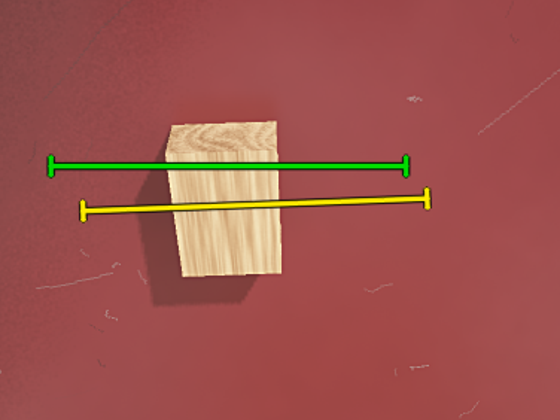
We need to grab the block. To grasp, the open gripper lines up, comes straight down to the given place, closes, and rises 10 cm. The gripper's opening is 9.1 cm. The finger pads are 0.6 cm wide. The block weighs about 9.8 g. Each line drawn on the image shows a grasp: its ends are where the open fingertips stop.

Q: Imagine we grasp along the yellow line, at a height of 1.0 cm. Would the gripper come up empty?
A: No
